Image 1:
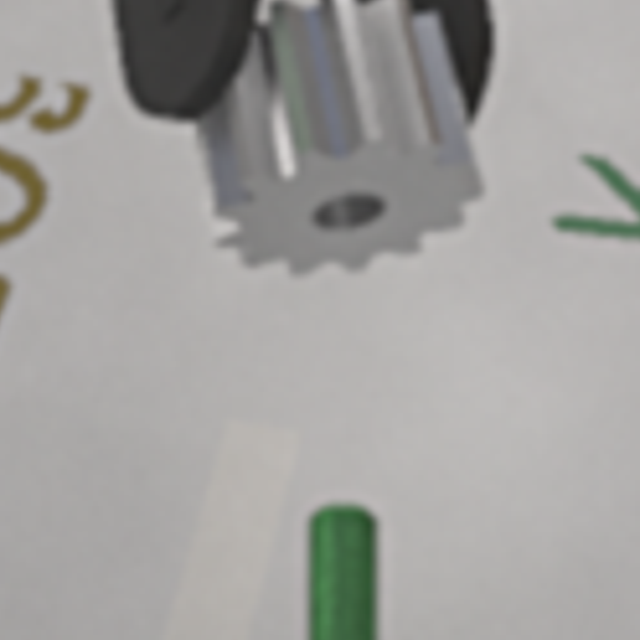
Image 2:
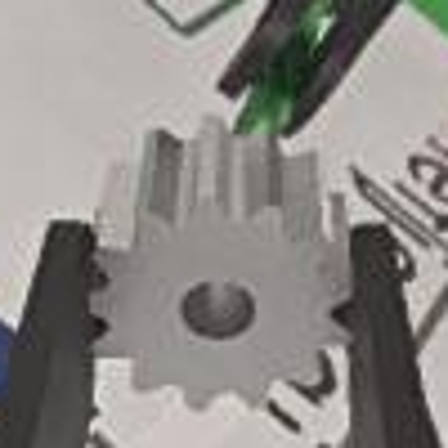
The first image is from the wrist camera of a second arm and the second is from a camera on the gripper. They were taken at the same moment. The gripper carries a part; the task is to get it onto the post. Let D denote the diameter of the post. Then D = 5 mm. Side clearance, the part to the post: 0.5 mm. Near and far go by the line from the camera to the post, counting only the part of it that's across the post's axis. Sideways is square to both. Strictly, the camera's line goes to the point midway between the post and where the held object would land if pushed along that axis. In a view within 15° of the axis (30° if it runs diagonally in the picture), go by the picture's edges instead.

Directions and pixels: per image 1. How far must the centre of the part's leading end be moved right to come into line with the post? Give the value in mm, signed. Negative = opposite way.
-0.2
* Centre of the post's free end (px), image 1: (343, 510)
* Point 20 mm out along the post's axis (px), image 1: (345, 268)
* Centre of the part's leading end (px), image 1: (349, 212)
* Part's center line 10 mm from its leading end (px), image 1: (327, 107)

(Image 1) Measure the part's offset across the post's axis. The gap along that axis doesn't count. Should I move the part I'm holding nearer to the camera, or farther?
I should move it farther.

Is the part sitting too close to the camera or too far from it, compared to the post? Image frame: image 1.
Too close
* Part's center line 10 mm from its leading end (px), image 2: (219, 282)
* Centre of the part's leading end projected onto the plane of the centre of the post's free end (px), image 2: (262, 124)
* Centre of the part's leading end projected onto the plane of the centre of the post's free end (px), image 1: (346, 503)
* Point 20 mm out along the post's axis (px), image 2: (221, 216)
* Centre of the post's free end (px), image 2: (254, 137)
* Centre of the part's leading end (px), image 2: (221, 220)

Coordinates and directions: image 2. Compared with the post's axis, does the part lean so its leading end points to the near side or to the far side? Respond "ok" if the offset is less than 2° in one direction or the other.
Near side
